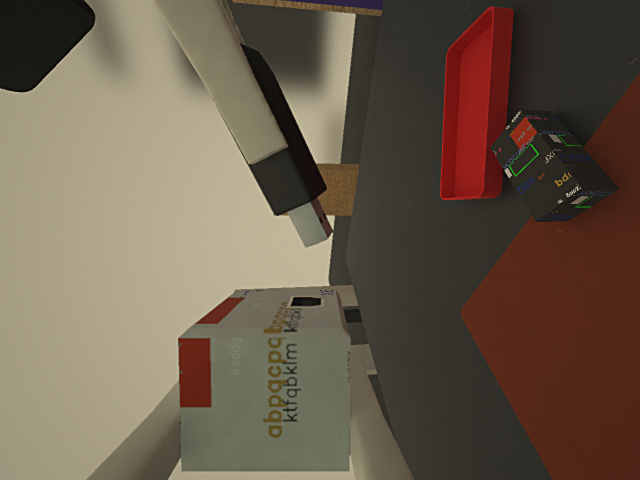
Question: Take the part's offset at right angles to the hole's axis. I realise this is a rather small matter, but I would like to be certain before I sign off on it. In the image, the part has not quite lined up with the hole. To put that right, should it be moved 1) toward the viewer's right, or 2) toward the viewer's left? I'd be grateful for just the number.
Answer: 2

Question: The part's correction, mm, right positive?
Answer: -3.9 mm

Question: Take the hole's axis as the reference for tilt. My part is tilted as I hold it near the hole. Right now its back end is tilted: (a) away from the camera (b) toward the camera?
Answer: b

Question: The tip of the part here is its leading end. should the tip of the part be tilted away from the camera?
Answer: no

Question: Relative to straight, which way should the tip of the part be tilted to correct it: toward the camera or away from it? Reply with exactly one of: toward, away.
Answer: toward

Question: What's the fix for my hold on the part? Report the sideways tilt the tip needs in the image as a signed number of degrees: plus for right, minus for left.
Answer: -26°

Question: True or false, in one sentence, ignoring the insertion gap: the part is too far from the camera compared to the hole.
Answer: True, it is too far from the camera.
